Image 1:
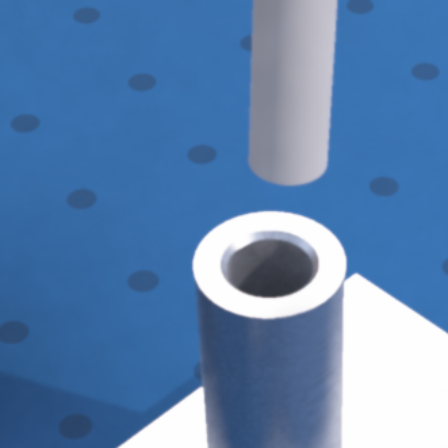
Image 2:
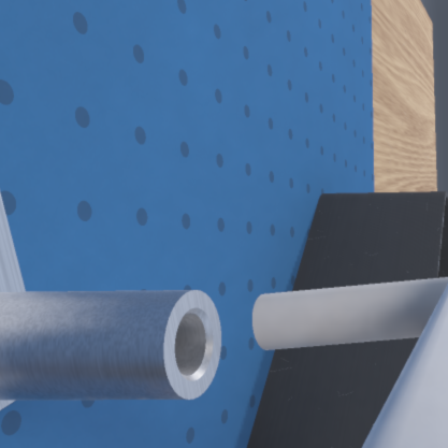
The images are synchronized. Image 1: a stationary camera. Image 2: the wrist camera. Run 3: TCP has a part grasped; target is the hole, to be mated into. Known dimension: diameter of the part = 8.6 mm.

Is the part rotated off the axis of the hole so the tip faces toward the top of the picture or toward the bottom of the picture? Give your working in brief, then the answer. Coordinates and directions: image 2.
Tip at (265, 321)
20 mm back along its center line: (392, 310)
If it were straight, that would be at (394, 320)
The difference has a component of 9.9 px toward the top of the picture
At about 6.59 px/mm, that's 9.9 / 6.59 = 1.5 mm
Its tail end leans asin(1.5 / 20) = 4° that way, so its tip points toward the bottom of the picture
So: Down
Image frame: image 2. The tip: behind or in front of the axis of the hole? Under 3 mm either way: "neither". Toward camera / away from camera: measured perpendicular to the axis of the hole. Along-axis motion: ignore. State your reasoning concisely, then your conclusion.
Image 2: tip at (265, 321), hole at (195, 344)
Image 1: tip at (287, 161), hole at (269, 263)
Let g be the gap along the axis, d the offset away from image 2's camera, and s the offset downward in image 2
s ≈ -3.3 mm
In image 2 it looks 9.6 mm out along the axis: 0.88 g + 0.47 d + 0.01 s = 9.6
In image 1 it looks 11.1 mm out along the axis: 0.72 g - 0.65 d - 0.25 s = 11.1
Solving: g = 12.2 mm, d = -2.3 mm
So: neither
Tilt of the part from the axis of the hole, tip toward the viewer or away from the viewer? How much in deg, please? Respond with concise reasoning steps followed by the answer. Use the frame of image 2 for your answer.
If it were straight, the part would be seen about 67° from end-on
It's seen about 64° from end-on
Its tail end leans 67 - 64 = 3° toward the viewer, so its tip points away from the viewer
So: Away, 3°
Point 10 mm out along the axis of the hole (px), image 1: (267, 197)
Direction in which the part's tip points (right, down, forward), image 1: [-0.07, 0.73, 0.68]
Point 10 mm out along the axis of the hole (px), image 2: (257, 343)
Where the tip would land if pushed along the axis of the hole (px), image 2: (188, 322)
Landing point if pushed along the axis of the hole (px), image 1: (289, 242)
